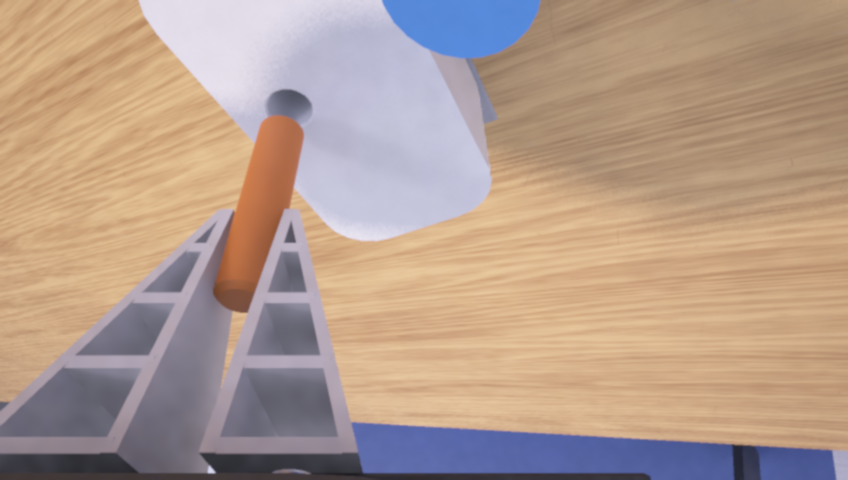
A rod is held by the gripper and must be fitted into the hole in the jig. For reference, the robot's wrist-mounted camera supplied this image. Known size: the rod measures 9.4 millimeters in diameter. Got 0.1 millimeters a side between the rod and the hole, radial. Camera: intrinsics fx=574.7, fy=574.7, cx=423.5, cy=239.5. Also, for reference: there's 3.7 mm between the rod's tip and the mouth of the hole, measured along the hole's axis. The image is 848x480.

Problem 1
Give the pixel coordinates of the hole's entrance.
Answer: (289, 109)
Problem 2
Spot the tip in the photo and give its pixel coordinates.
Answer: (282, 129)
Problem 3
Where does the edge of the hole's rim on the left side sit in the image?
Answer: (267, 103)
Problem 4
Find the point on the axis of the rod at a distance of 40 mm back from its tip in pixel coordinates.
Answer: (245, 282)
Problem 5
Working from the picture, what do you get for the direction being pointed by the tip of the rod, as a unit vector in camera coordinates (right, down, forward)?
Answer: [0.00, -0.77, 0.64]
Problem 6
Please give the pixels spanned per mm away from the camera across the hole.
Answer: 3.7
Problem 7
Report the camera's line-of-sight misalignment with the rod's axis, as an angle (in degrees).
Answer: 41°
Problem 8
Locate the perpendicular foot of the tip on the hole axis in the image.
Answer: (287, 120)
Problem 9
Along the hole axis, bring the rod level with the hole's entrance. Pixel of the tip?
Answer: (284, 118)
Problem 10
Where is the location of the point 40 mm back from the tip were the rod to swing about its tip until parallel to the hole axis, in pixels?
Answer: (251, 281)
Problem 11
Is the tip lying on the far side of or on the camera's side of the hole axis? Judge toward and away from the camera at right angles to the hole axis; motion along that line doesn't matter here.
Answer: Far side
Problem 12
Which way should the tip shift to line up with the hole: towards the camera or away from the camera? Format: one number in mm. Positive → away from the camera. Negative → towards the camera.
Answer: -2.8
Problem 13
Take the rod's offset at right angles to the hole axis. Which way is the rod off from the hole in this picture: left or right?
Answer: left
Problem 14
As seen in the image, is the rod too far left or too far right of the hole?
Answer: Too far left
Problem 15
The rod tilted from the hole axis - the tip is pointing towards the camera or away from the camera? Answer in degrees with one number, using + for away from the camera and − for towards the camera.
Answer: -1
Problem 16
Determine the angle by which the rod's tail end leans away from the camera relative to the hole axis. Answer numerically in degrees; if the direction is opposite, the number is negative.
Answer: 1
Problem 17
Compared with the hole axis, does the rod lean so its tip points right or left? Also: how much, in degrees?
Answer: Right, 1°
